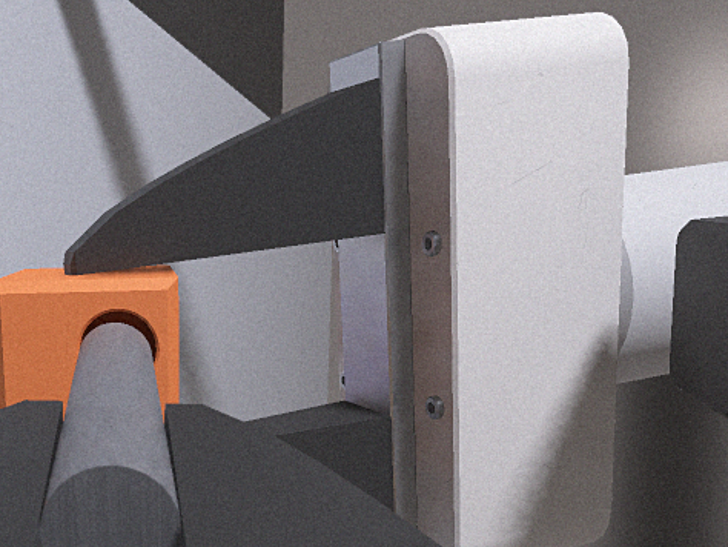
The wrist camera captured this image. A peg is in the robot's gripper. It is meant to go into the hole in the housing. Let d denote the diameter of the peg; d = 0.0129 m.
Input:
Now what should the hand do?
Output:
Tilt the peg's tail end 3 deg toward the top of the picture, pivoting on its leading end. Then push it straight in.

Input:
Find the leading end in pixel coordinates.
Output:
[115, 359]

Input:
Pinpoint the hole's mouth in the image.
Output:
[117, 350]

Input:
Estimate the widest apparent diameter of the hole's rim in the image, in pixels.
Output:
77 px

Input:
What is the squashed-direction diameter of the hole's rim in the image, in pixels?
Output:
76 px

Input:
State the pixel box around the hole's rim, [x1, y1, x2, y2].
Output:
[79, 311, 156, 388]

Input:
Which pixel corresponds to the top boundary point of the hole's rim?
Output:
[118, 311]

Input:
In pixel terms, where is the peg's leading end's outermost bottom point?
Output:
[114, 395]

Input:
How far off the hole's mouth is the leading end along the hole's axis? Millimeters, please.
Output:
Can't tell exactly when looking along the axis: about 8 to 26 mm. A look from the side would help.

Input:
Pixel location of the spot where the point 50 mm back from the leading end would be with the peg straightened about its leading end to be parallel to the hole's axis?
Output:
[103, 420]

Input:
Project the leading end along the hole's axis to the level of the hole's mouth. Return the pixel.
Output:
[116, 350]
